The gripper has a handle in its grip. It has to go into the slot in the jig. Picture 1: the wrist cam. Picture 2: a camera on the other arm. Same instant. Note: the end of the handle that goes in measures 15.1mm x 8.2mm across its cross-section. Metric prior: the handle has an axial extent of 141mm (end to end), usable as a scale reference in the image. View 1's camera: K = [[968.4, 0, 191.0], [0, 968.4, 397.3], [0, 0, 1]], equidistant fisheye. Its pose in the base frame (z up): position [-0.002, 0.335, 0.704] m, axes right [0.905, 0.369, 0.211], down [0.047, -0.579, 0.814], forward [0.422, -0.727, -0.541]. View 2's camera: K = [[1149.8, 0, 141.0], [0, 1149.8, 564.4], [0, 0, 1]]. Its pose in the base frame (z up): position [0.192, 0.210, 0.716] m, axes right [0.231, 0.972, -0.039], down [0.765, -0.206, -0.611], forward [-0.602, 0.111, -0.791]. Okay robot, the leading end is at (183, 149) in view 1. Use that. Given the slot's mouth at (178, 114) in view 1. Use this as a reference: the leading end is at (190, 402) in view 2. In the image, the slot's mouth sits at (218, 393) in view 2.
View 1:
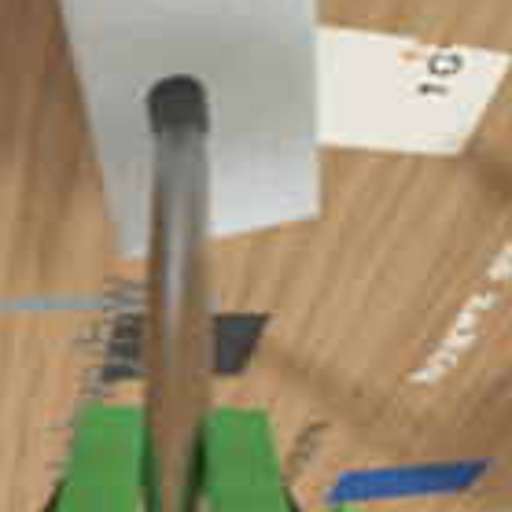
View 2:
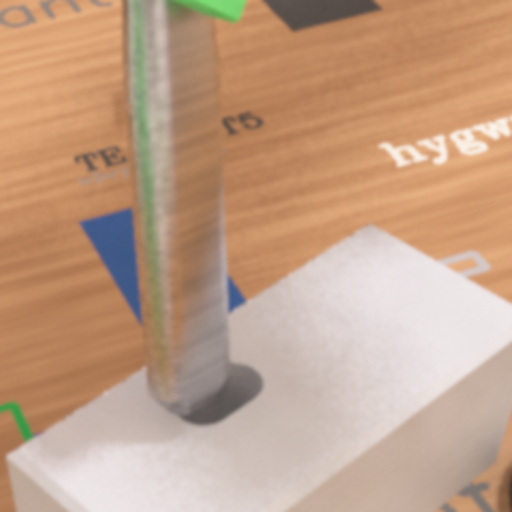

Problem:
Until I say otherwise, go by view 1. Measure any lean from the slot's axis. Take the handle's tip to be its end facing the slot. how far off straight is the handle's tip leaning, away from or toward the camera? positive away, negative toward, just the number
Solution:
+9°
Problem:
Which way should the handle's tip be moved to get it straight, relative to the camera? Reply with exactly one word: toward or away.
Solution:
toward
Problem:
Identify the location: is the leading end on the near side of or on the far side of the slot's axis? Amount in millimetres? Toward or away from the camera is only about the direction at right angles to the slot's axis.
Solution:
6 mm to the far side
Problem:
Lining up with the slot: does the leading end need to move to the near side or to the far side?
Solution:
Near side
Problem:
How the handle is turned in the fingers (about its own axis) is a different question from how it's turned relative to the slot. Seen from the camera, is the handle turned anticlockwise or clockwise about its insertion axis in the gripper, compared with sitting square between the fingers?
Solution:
Anticlockwise
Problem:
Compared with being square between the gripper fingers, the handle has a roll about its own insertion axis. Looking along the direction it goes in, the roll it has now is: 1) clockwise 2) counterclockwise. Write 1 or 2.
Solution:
2
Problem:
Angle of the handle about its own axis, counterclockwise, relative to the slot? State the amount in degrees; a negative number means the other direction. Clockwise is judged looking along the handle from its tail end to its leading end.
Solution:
2
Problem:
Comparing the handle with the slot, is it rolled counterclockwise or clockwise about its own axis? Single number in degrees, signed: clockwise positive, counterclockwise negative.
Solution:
-2
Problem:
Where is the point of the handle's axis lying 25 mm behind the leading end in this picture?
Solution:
(180, 247)
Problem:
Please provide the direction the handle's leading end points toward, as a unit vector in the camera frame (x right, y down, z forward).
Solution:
[0.01, -0.77, 0.64]
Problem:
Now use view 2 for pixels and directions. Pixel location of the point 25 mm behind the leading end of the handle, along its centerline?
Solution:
(182, 255)
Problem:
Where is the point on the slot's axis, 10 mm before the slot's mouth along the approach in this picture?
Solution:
(219, 347)
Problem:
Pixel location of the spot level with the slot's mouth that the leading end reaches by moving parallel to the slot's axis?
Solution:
(190, 411)
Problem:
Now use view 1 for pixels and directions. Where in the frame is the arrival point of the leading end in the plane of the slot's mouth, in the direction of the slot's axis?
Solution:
(181, 141)
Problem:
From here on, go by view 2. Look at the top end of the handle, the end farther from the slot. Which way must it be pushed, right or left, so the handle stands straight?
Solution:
Right
